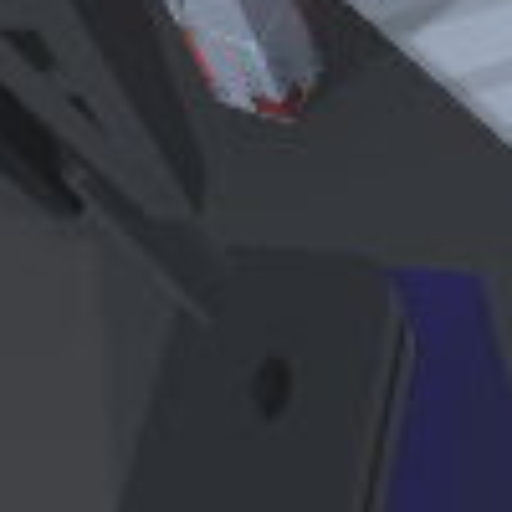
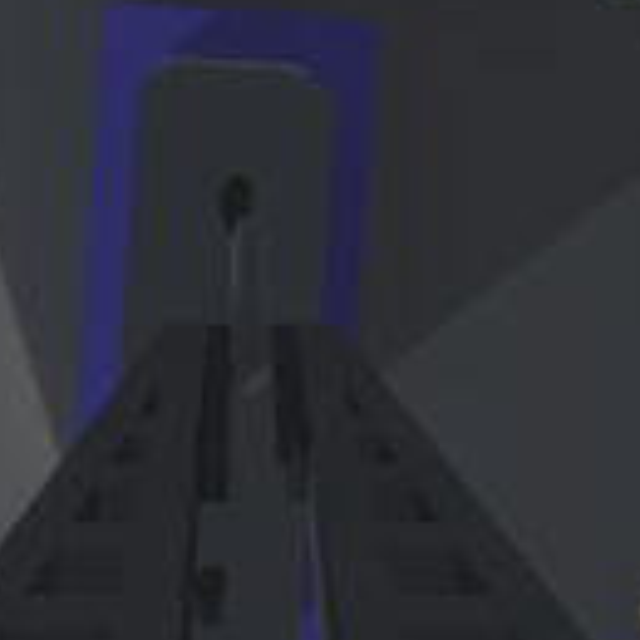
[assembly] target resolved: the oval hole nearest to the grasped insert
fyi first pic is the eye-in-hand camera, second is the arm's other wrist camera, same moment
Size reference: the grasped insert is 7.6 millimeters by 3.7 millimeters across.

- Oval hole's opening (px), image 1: [271, 387]
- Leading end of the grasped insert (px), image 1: [215, 289]
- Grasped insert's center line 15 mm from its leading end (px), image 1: [165, 234]
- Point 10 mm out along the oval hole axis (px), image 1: [250, 354]
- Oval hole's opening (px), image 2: [236, 208]
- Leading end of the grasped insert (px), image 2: [249, 246]
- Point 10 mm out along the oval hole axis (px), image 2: [238, 220]
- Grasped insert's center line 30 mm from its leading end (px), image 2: [251, 335]
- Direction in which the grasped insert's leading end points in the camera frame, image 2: [0.00, -0.13, 0.99]
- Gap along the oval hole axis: 27.4 mm
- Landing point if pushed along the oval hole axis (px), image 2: [243, 208]
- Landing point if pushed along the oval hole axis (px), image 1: [278, 388]
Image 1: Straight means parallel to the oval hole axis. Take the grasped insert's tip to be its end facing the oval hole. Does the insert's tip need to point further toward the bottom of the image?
Yes
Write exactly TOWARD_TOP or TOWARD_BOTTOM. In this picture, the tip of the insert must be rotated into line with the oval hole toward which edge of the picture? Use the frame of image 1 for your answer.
TOWARD_BOTTOM
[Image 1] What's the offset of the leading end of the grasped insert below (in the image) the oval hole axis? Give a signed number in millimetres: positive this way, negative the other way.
0.1
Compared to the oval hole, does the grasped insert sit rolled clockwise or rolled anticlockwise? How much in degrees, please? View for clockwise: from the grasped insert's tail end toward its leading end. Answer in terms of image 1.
Anticlockwise, 4°
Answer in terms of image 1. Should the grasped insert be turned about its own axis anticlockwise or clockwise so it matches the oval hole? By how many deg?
Clockwise, 4°
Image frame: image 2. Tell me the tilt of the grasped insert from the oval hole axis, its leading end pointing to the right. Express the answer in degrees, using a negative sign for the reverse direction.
1
